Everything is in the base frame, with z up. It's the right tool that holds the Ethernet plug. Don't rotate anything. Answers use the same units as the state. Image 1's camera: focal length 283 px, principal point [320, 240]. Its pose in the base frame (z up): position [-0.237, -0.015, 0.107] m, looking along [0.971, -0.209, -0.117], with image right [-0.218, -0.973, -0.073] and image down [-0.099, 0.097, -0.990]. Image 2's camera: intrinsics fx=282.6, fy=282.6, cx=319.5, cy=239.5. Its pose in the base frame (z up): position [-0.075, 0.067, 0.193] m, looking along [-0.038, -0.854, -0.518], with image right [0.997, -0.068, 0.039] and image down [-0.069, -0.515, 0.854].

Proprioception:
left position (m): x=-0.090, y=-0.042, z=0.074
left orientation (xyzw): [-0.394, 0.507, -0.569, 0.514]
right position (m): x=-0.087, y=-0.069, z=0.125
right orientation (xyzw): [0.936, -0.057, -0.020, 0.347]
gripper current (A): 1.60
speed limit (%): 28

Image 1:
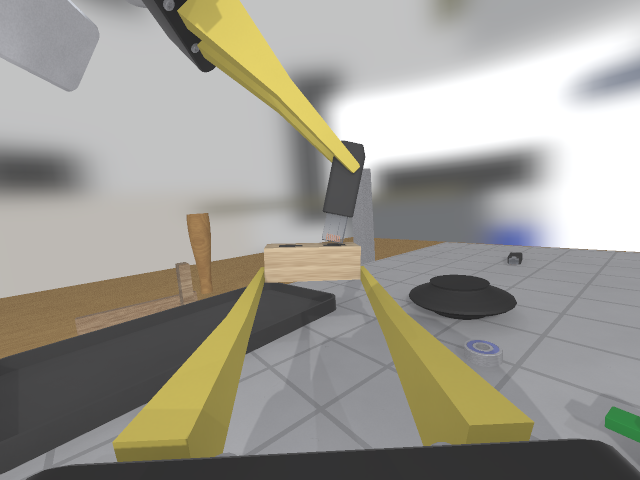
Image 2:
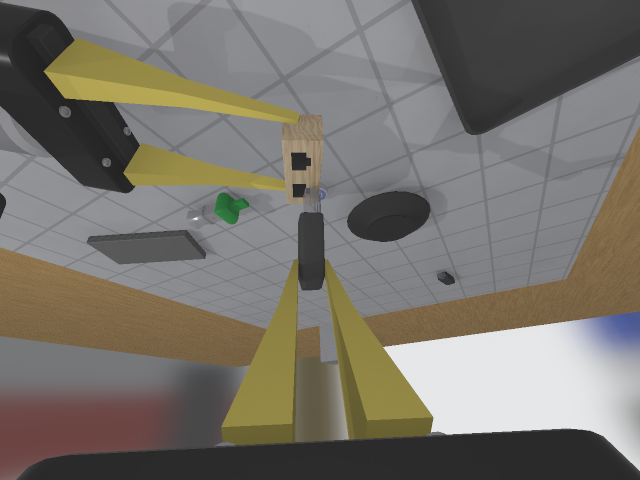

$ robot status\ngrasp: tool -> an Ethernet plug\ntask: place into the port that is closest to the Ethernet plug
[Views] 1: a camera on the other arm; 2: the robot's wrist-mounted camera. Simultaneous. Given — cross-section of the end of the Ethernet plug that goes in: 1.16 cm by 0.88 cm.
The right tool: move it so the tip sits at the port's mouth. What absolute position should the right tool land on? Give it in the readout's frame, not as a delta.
x=-0.093, y=-0.069, z=0.124
